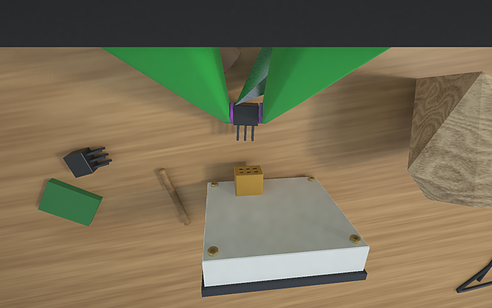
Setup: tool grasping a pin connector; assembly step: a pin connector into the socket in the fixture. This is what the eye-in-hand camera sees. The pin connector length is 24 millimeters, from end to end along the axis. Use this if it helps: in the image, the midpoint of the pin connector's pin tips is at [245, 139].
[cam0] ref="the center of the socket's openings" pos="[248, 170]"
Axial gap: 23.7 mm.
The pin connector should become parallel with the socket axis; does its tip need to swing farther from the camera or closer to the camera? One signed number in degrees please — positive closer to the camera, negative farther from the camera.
-1
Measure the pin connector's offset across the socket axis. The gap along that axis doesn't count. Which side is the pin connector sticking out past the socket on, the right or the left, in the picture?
left
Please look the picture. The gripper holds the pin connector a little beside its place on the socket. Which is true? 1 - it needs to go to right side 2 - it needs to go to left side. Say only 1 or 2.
1
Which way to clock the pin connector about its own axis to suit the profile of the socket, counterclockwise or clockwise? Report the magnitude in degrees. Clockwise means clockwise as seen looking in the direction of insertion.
Can't tell exactly from this view: probably between 1° clockwise and 28° counterclockwise. A closer look or another angle would help.
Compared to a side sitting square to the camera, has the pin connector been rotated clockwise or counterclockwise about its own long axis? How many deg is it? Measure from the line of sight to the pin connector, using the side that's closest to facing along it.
Can't tell exactly from this view: somewhere between 24° clockwise and 4° counterclockwise. A closer look or another angle would help.
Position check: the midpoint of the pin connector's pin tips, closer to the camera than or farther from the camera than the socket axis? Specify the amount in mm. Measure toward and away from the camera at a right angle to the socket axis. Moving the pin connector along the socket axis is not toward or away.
1.3 mm farther
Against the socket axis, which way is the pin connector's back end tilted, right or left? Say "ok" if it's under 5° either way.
ok
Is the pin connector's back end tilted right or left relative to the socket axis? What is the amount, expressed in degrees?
2° right
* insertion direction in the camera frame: [0.00, 0.91, 0.40]
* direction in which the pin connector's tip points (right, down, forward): [-0.04, 0.92, 0.39]
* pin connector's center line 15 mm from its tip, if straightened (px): [245, 118]
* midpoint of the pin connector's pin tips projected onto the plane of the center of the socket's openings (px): [245, 169]
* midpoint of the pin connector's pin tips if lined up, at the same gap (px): [248, 139]
